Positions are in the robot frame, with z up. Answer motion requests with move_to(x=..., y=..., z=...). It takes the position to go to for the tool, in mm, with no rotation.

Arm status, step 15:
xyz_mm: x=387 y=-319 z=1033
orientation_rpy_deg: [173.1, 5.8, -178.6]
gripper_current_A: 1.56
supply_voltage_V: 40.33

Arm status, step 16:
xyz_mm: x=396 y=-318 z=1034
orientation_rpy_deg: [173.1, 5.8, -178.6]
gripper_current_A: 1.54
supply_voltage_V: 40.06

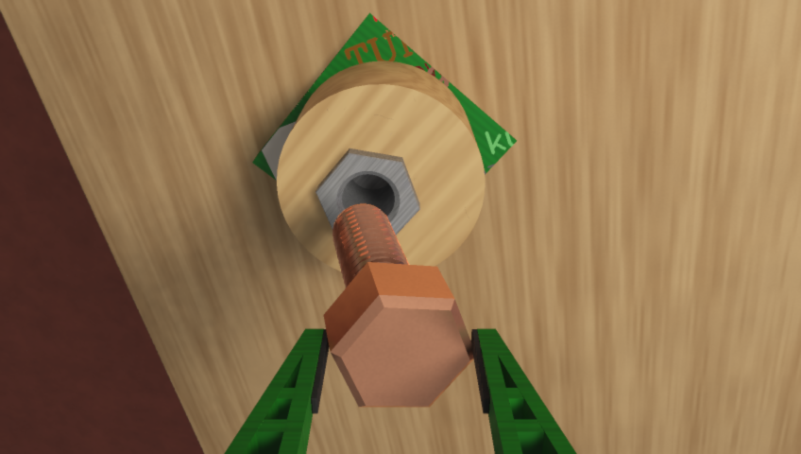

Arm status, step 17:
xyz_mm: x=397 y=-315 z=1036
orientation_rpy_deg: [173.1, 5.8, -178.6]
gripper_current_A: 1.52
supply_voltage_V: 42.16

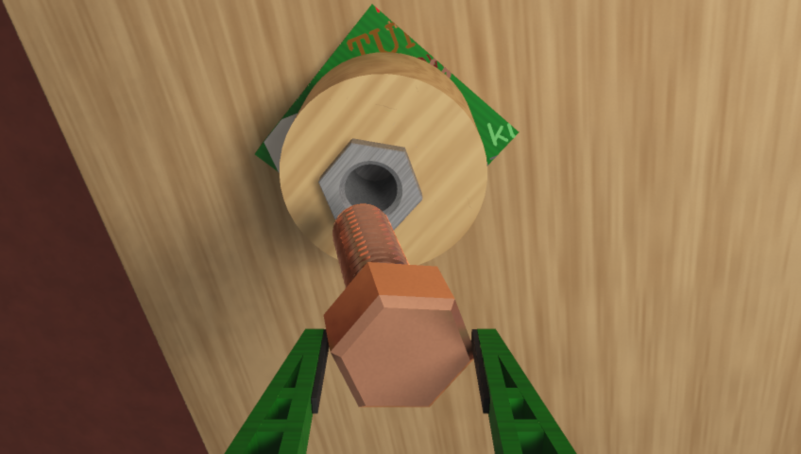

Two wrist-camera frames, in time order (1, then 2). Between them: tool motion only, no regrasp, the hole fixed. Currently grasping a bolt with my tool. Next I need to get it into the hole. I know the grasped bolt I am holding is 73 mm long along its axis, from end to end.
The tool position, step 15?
x=387 y=-319 z=1033
